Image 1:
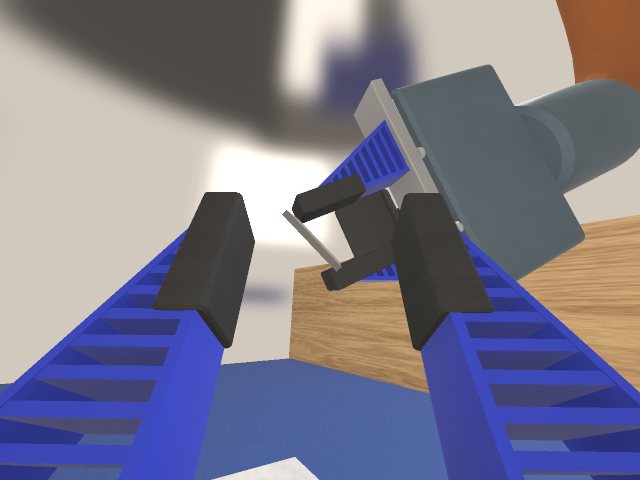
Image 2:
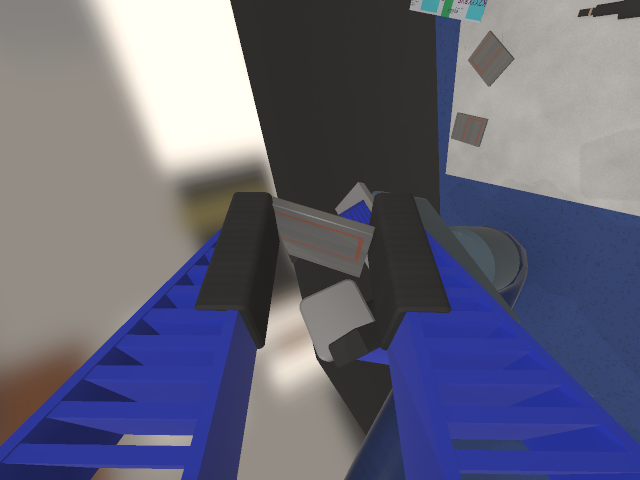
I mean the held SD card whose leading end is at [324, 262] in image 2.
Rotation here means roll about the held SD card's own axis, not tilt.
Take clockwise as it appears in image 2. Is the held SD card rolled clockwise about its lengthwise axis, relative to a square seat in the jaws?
Yes
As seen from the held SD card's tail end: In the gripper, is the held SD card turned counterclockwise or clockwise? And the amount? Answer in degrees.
Clockwise, 20 deg
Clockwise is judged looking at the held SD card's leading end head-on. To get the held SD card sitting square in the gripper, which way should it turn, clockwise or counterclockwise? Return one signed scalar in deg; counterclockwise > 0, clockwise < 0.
-20
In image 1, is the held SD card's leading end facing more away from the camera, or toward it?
Toward
